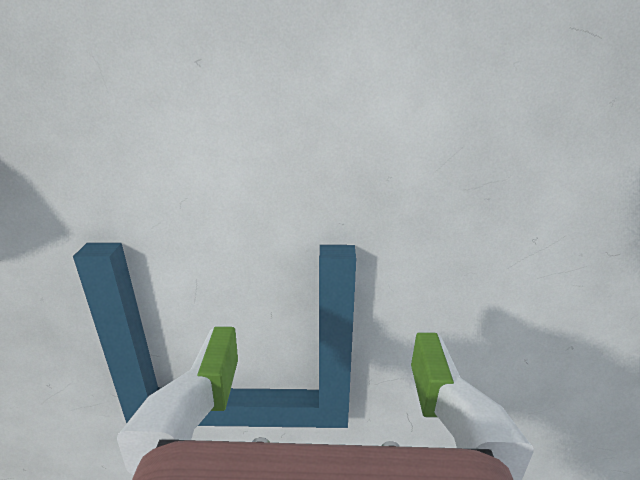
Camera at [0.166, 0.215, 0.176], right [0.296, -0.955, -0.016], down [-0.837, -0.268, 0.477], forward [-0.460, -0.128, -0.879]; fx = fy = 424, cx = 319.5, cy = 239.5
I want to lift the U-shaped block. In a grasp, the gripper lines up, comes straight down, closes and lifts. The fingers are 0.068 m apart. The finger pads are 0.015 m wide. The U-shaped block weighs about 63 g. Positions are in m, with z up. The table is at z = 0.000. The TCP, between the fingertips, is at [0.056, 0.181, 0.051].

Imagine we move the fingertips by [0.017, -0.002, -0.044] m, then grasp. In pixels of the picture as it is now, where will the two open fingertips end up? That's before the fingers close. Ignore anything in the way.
[266, 252] and [414, 257]

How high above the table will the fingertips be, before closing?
0.008 m

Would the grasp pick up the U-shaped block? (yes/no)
yes
